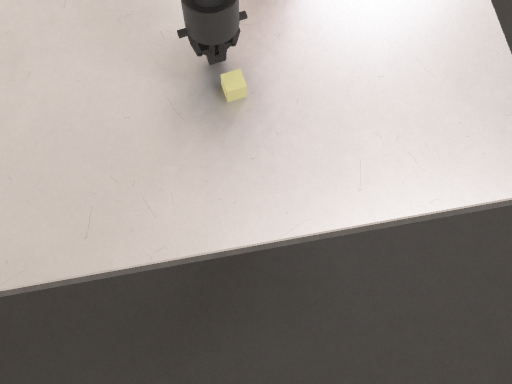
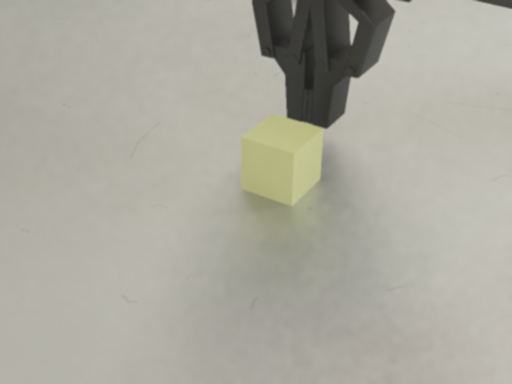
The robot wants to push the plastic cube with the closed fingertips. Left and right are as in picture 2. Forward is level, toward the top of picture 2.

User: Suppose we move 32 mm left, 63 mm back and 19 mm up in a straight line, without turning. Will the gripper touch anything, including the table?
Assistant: Yes.
